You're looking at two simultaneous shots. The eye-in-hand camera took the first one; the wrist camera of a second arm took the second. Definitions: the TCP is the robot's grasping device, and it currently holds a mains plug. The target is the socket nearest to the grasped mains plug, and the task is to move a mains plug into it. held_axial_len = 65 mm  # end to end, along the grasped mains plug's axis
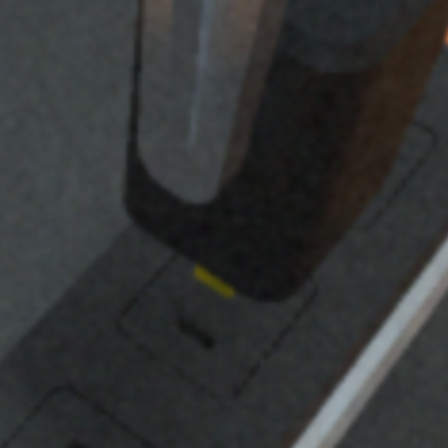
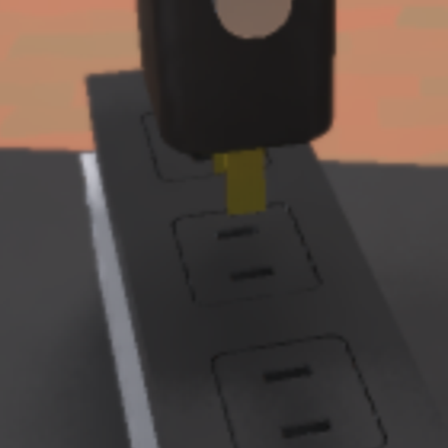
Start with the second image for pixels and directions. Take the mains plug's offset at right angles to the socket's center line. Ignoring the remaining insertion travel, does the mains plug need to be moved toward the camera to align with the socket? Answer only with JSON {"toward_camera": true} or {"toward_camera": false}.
{"toward_camera": true}
